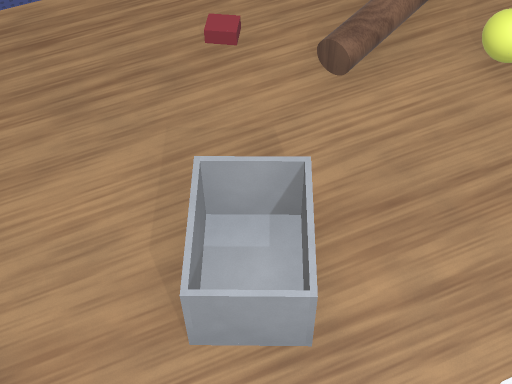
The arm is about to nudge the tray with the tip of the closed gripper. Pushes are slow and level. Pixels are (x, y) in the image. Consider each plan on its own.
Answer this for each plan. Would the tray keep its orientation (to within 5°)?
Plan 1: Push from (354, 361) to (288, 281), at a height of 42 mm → Yes.
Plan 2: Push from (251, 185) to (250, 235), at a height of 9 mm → Yes.
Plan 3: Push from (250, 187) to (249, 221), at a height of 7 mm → Yes.
